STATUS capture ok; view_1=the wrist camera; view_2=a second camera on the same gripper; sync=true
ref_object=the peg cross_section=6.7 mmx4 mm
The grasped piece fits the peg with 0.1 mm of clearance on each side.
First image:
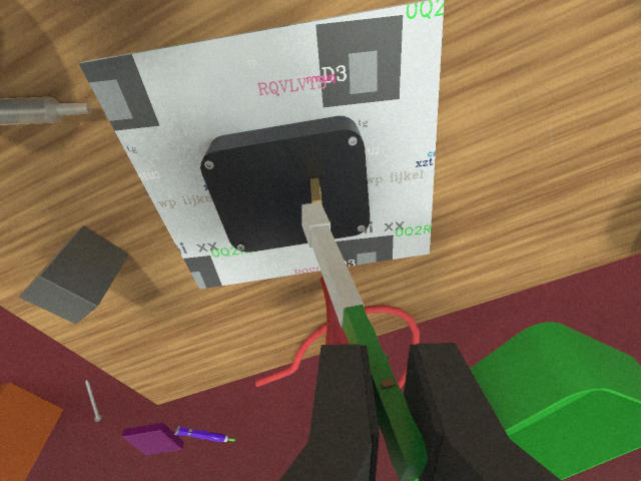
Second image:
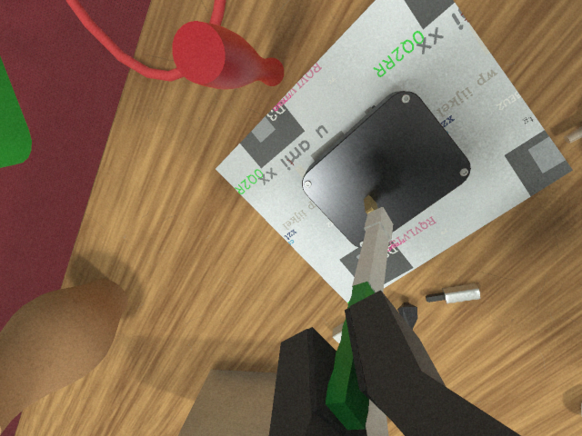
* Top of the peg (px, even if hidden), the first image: (317, 208)
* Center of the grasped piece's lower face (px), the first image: (311, 214)
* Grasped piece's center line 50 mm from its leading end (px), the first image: (346, 300)
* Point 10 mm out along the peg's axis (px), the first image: (318, 220)
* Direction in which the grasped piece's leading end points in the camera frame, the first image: [-0.25, -0.60, 0.76]
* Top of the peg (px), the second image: (372, 214)
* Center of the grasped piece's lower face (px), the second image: (380, 218)
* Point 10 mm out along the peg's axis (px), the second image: (374, 222)
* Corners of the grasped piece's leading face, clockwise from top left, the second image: (367, 213), (383, 206), (393, 224), (378, 230)
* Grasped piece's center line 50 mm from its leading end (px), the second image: (369, 282)
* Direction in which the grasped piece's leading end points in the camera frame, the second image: [0.31, -0.45, 0.84]
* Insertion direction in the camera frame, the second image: [0.15, -0.38, 0.91]
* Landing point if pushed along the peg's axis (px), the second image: (379, 213)
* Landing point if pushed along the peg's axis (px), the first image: (310, 205)
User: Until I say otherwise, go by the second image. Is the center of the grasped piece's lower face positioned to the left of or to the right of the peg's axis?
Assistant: Right
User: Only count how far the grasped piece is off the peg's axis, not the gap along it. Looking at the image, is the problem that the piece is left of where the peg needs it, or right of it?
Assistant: It's right of it.
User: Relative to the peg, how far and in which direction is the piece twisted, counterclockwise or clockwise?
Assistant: It's twisted 10.4° clockwise.
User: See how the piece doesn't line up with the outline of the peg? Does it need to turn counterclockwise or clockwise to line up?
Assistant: counterclockwise
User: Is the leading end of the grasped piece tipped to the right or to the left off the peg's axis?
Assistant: Right
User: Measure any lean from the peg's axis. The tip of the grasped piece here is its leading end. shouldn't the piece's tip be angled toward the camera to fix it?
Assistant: no
